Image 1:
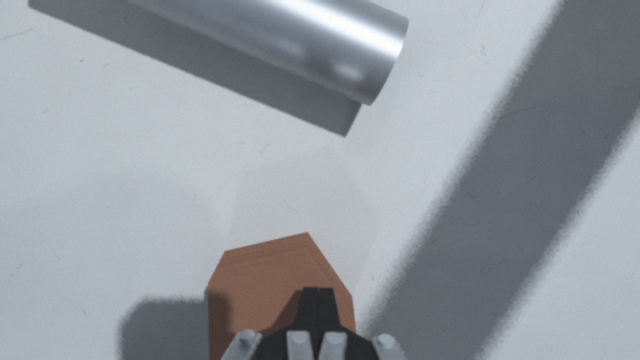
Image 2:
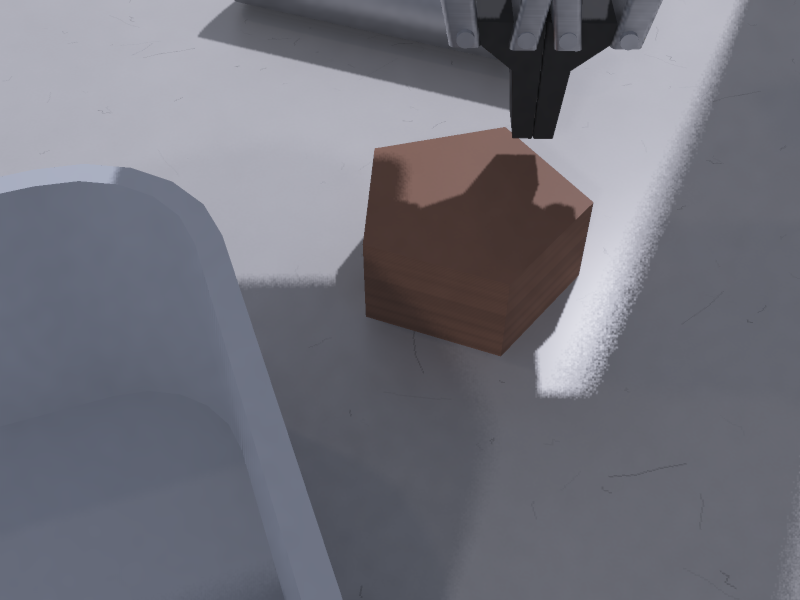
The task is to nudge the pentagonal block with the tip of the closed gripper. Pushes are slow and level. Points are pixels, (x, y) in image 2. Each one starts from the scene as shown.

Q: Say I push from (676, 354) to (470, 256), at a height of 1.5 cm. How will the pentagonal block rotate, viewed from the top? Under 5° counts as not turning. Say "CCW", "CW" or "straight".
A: CW

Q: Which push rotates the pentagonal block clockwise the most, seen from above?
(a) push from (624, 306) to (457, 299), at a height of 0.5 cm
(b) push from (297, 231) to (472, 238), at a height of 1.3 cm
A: (a)

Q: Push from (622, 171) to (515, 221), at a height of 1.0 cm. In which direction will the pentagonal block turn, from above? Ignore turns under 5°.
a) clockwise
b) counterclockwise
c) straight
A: c
